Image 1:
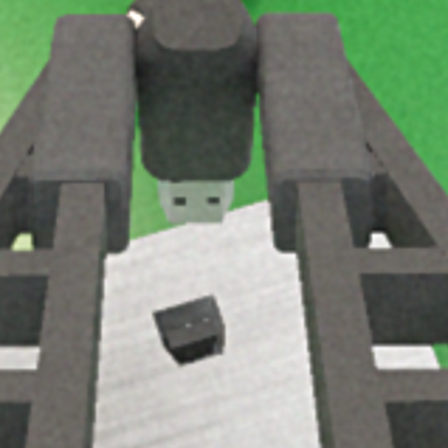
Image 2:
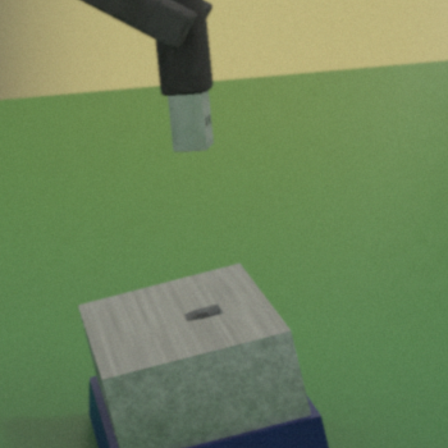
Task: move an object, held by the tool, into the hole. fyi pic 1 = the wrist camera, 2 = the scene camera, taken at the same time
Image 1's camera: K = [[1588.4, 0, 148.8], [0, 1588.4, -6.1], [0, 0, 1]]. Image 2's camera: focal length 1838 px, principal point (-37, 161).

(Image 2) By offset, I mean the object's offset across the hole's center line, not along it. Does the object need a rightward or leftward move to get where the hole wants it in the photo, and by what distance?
Leftward, 6 mm
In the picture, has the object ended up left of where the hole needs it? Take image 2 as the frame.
No
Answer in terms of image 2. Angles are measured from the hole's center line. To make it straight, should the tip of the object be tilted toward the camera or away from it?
The tip should be tilted 2.0° away from the camera.
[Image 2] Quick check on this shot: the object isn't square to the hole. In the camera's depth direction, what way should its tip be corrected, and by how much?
Away from the camera, 2.0°
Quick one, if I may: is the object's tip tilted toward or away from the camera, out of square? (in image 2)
Toward
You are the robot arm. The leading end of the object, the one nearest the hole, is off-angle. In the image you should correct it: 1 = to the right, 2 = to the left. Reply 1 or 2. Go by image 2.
1
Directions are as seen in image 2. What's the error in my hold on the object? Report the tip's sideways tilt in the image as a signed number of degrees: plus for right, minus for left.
-7.9°
